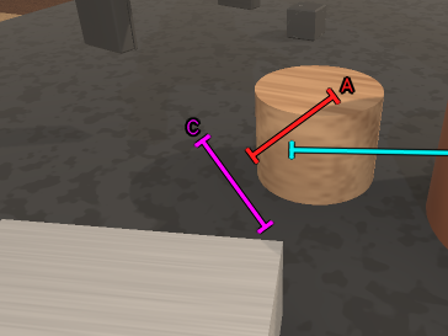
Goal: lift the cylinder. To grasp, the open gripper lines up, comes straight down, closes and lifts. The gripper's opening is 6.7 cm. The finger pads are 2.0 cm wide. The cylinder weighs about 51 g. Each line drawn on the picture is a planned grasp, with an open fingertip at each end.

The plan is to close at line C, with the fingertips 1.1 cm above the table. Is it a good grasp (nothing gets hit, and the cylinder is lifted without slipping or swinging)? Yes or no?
No
